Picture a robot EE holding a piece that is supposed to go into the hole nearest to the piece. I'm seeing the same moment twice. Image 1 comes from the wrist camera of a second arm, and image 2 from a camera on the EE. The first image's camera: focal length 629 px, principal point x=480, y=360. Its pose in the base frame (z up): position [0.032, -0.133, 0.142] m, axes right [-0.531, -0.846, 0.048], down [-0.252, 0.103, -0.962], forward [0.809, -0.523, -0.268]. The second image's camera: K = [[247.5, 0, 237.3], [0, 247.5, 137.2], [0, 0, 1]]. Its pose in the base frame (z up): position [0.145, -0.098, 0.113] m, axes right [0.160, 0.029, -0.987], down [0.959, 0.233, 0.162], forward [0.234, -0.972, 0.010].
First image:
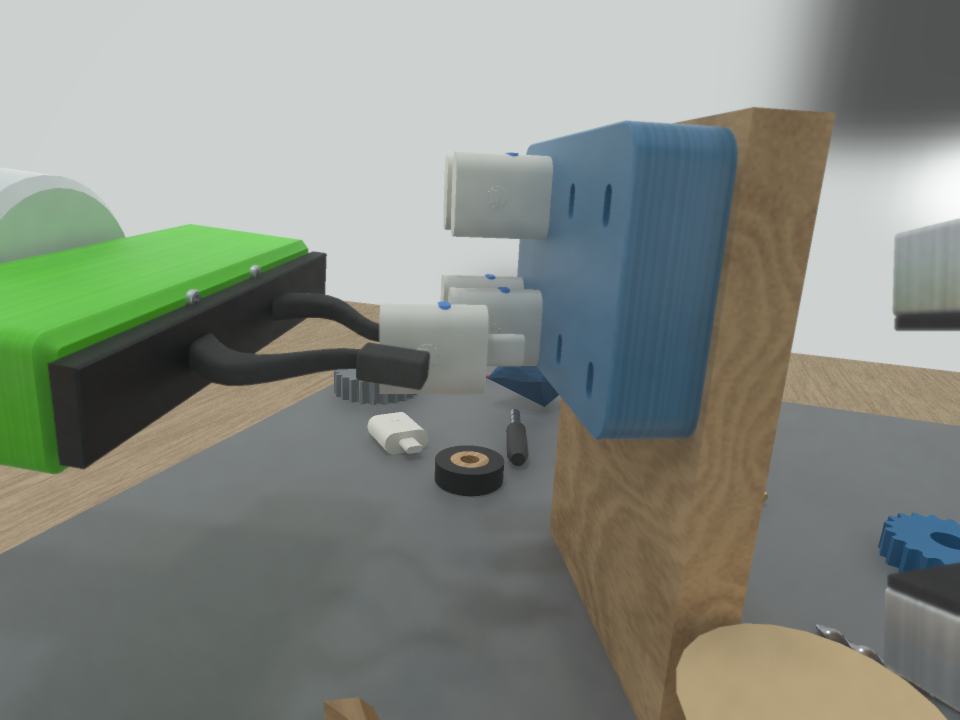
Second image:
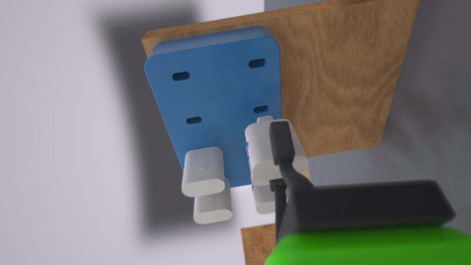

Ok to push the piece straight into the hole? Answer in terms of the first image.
Yes. It's lined up and straight, so slide it straight in.

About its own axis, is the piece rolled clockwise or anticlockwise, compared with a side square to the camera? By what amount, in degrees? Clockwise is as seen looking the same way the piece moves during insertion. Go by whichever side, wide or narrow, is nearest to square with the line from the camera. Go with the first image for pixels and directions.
clockwise, 15 degrees
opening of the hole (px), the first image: x=559, y=350
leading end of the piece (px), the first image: x=522, y=350
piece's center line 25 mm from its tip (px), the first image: x=434, y=349
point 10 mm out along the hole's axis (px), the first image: x=524, y=350
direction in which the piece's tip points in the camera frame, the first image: [0.99, 0.01, 0.14]
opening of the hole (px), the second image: x=261, y=109
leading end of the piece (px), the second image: x=264, y=119
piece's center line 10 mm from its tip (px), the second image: x=267, y=129
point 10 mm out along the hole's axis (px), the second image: x=264, y=118
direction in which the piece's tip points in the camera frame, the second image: [-0.09, -0.61, 0.79]
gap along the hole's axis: 10 mm
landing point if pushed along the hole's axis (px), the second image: x=261, y=109
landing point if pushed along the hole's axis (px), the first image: x=558, y=350
